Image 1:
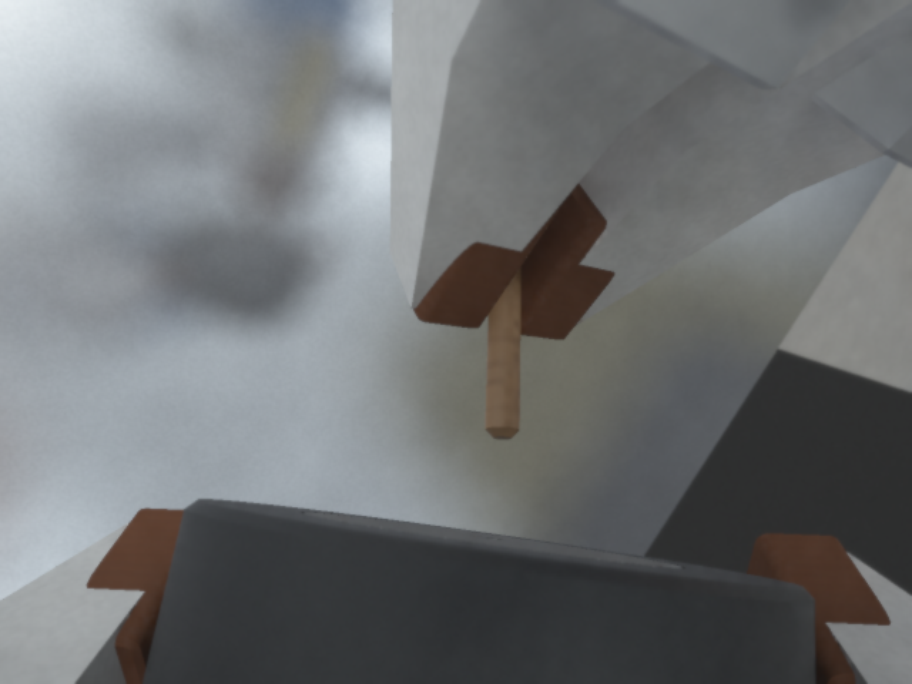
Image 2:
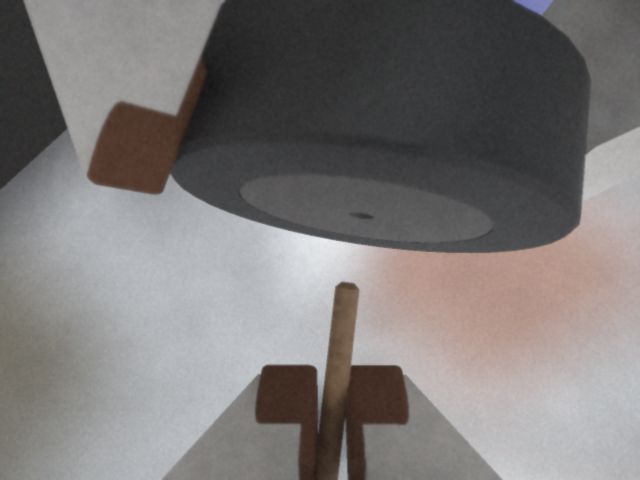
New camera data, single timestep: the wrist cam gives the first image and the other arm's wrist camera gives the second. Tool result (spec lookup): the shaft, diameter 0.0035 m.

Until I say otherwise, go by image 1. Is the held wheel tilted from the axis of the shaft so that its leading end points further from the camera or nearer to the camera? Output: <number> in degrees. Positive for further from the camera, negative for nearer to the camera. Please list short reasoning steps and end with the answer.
Leading end at [488, 537]
10 mm back along its center line: [475, 649]
If it were straight, that would be at [485, 651]
The difference has a component of 0.9 px further from the camera
At about 1.34 px/mm, that's 0.9 / 1.34 = 0.7 mm
Its tail end leans asin(0.7 / 10) = 4° that way, so its leading end points nearer to the camera
=> -4
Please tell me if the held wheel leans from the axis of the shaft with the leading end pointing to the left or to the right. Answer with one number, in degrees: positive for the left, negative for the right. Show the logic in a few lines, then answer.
Leading end at [488, 537]
10 mm back along its center line: [475, 649]
If it were straight, that would be at [485, 651]
The difference has a component of 10.6 px to the left
At about 10.81 px/mm, that's 10.6 / 10.81 = 1.0 mm
Its tail end leans asin(1.0 / 10) = 6° that way, so its leading end points to the right
=> -6
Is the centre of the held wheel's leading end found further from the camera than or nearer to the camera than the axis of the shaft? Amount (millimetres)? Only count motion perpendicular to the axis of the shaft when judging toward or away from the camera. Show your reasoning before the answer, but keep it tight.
Image 1: leading end at [488, 537], shaft at [502, 438]
Image 2: leading end at [361, 215], shaft at [348, 282]
Let g be the gap along the axis, d the offset away from image 1's camera, and s the offset to the right in image 1
s ≈ -1.2 mm
In image 1 it looks 9.6 mm out along the axis: 0.98 g + 0.19 d = 9.6
In image 2 it looks 0.9 mm across the axis (right is positive): -0.62 d - 0.78 s = 0.9
Solving: g = 9.8 mm, d = 0.1 mm
=> further, 0.1 mm
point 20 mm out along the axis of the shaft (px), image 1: [498, 654]
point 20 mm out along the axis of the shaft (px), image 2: [363, 145]
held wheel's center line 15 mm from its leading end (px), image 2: [376, 119]
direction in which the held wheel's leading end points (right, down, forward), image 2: [-0.16, 0.98, -0.15]
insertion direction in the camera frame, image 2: [-0.12, 0.99, -0.04]
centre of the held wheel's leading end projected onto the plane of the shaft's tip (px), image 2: [354, 282]
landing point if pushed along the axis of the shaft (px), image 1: [490, 437]
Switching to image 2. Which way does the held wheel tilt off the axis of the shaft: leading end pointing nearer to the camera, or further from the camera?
nearer
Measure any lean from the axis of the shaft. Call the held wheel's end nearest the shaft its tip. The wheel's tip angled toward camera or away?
toward
